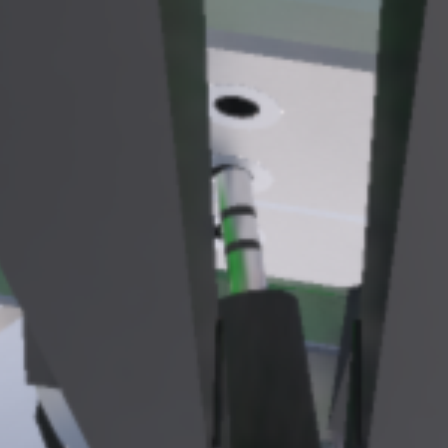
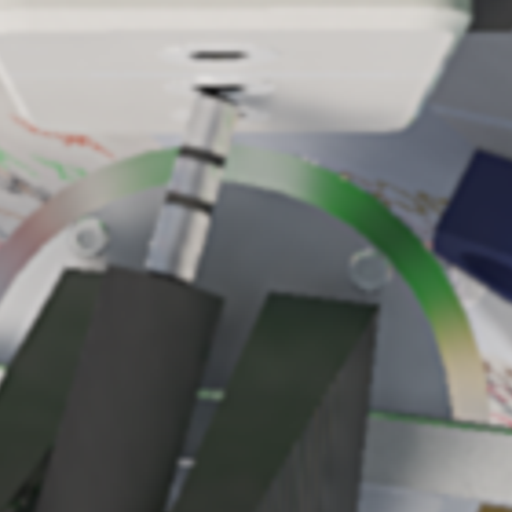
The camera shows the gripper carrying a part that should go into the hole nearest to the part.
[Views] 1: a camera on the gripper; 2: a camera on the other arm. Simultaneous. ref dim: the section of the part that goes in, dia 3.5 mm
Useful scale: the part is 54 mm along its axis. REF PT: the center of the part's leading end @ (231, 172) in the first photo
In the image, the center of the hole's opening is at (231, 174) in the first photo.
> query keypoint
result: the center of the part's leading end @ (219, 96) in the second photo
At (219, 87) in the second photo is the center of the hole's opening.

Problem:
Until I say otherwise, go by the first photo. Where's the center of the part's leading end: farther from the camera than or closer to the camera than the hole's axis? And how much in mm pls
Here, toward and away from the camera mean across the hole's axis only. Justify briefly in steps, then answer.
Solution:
The first photo: tip at (231, 172), hole at (231, 174)
The second photo: tip at (219, 96), hole at (219, 87)
Let g be the gap along the axis, d the offset away from the first photo's camera, and s the offset to the right in the first photo
s ≈ 0.0 mm
In the first photo it looks -0.1 mm out along the axis: 0.9 g + 0.43 d = -0.1
In the second photo it looks 0.6 mm out along the axis: 0.99 g - 0.16 d - 0.01 s = 0.6
Solving: g = 0.4 mm, d = -1.1 mm
=> closer, 1.1 mm
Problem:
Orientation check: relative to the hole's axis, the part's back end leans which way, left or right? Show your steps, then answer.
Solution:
Tip at (231, 172)
20 mm back along its center line: (260, 368)
If it were straight, that would be at (200, 368)
The difference has a component of 59.5 px right
At about 10.74 px/mm, that's 59.5 / 10.74 = 5.5 mm
Its back end leans asin(5.5 / 20) = 16° that way, so its tip points left
=> right
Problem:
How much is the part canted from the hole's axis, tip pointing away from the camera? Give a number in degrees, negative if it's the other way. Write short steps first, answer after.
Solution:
If it were straight, the part would be seen about 65° from end-on
It's seen about 64° from end-on
Its back end leans 65 - 64 = 1° closer to the camera, so its tip points farther from the camera
=> 1
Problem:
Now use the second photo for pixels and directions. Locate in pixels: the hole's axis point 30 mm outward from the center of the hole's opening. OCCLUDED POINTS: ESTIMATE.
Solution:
(221, 510)
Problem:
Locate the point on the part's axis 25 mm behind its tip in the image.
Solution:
(123, 430)
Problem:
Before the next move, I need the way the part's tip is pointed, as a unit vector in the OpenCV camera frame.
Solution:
[0.27, -0.95, 0.17]
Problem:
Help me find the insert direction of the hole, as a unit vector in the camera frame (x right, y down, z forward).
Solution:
[0.00, -0.98, 0.20]
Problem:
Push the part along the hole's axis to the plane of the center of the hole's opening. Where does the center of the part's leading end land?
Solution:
(219, 90)
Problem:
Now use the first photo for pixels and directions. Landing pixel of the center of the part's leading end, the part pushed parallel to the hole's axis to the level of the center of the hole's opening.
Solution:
(232, 168)
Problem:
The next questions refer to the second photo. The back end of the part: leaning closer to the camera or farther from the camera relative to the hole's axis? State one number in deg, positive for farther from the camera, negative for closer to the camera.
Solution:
1
